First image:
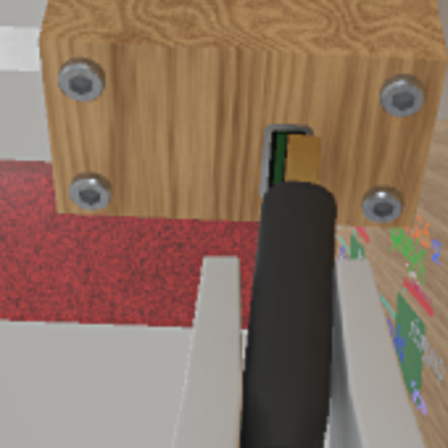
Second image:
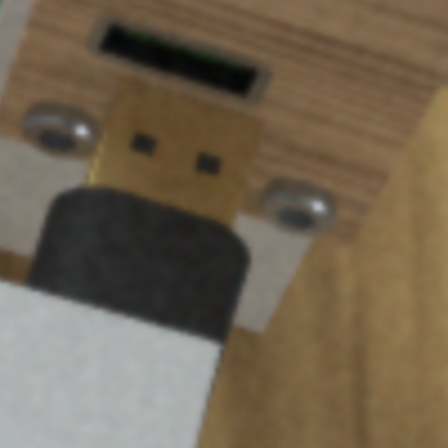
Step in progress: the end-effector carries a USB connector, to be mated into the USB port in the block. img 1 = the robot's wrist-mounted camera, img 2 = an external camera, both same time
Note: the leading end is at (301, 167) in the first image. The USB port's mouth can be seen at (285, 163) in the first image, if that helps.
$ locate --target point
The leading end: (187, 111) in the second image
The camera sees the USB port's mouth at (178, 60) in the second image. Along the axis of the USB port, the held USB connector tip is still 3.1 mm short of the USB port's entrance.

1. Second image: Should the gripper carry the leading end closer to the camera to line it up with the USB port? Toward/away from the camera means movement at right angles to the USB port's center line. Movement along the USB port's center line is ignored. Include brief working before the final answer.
The second image: leading end at (187, 111), USB port at (178, 60)
The first image: leading end at (301, 167), USB port at (285, 163)
Let g be the gap along the axis, d the offset away from the second image's camera, and s the offset to the right in the second image
s ≈ 1.9 mm
In the second image it looks 3.7 mm out along the axis: 0.86 g + 0.51 d = 3.7
In the first image it looks 2.2 mm across the axis (right is positive): 1.0 d + 0.03 s = 2.2
Solving: g = 3.0 mm, d = 2.1 mm
Answer: Yes
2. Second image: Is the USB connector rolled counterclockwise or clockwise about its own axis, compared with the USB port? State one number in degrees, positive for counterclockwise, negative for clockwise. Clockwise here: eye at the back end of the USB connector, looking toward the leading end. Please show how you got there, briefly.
Across its leading end, its midline runs from (114, 89) to (259, 134)
Matched to the USB port, that would run from (114, 89) to (259, 134)
So it's rolled about 0°
Answer: 0
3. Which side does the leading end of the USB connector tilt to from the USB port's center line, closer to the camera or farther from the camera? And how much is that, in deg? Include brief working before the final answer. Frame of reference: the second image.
Leading end at (187, 111)
10 mm back along its center line: (156, 212)
If it were straight, that would be at (152, 216)
The difference has a component of 4.3 px closer to the camera
At about 6.12 px/mm, that's 4.3 / 6.12 = 0.7 mm
Its back end leans asin(0.7 / 10) = 4° that way, so its leading end points farther from the camera
Answer: 4° farther
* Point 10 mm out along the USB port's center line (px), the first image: (286, 209)
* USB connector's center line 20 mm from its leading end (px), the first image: (294, 265)
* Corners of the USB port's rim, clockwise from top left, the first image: (271, 129), (306, 130), (299, 195), (266, 194)
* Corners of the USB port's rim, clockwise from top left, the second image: (109, 21), (260, 69), (246, 98), (97, 50)
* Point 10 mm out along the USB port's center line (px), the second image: (144, 164)
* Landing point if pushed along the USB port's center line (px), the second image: (197, 80)
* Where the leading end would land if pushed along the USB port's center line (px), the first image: (300, 153)
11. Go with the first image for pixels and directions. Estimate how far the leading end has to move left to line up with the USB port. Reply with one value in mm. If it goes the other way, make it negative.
2.2
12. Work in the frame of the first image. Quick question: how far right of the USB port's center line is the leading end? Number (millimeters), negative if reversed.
2.2
